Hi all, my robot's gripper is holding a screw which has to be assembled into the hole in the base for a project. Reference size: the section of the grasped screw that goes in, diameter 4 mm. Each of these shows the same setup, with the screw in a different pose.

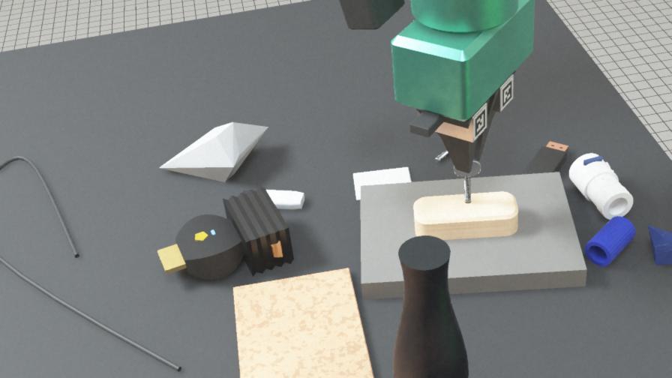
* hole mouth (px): [468, 201]
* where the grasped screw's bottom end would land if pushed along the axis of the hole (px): [467, 201]

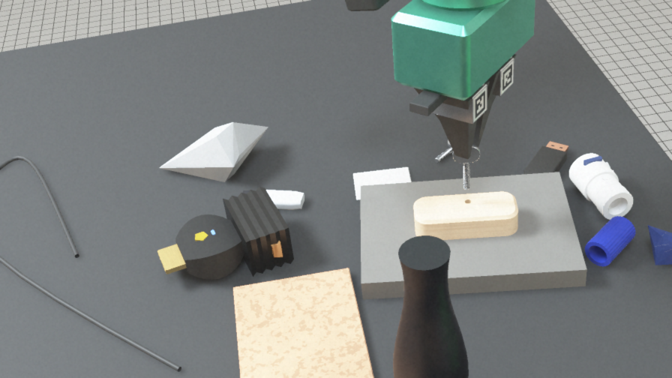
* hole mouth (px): [468, 201]
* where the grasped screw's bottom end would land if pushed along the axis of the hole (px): [466, 202]

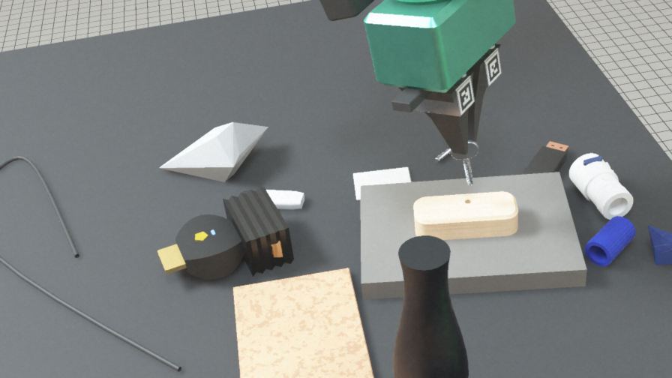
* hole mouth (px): [468, 201]
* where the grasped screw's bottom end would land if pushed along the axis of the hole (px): [470, 203]

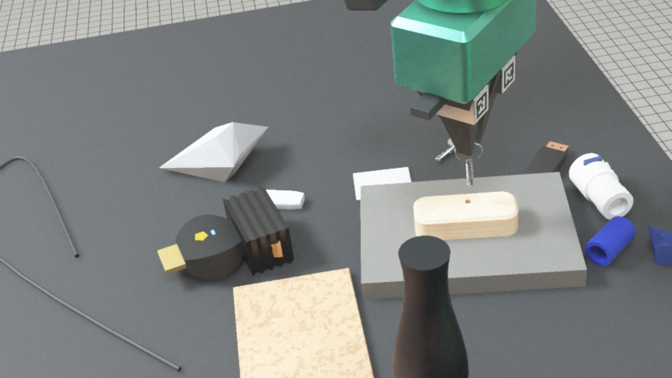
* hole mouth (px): [468, 201]
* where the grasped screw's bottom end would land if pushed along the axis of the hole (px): [470, 201]

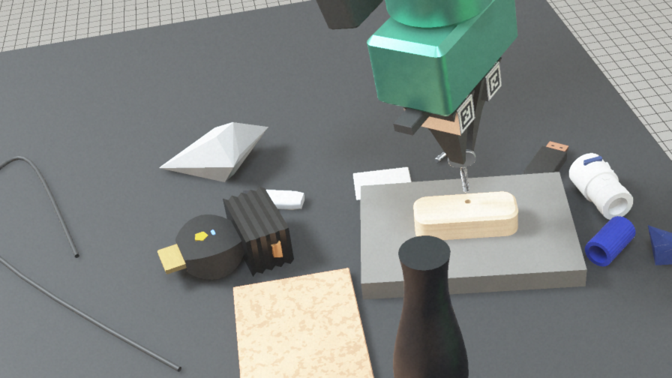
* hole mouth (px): [468, 201]
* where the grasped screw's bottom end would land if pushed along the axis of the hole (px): [466, 203]

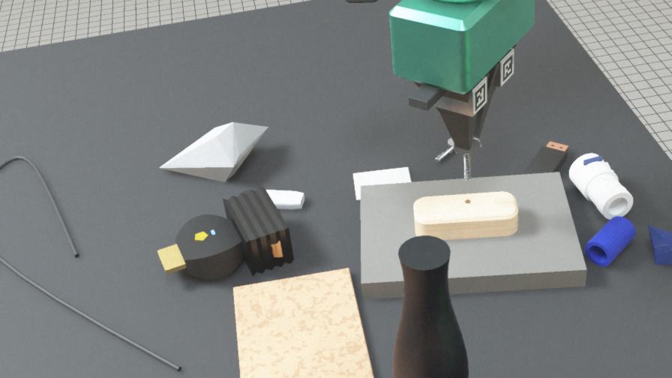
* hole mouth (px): [468, 201]
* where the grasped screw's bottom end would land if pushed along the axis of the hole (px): [468, 201]
